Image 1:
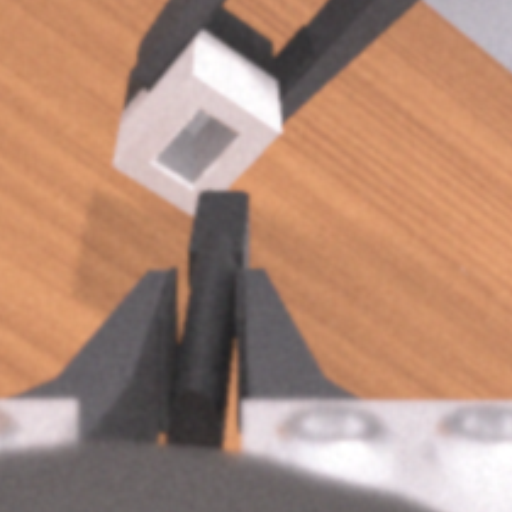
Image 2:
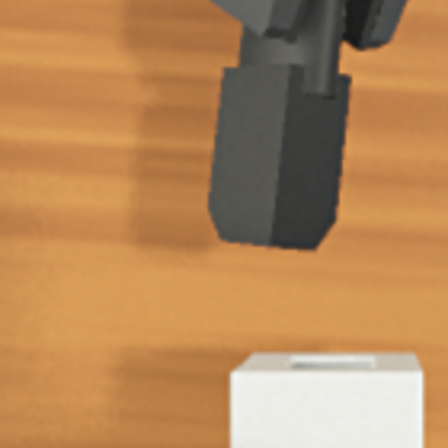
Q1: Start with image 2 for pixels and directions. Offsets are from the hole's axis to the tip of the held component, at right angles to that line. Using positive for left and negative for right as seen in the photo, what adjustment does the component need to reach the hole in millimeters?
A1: -7.3 mm
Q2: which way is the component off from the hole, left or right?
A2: left
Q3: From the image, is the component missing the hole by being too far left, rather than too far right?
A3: Yes
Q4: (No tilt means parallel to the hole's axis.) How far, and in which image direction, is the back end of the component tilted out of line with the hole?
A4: 6° to the right
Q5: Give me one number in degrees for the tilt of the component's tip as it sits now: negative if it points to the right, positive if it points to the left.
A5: +6°
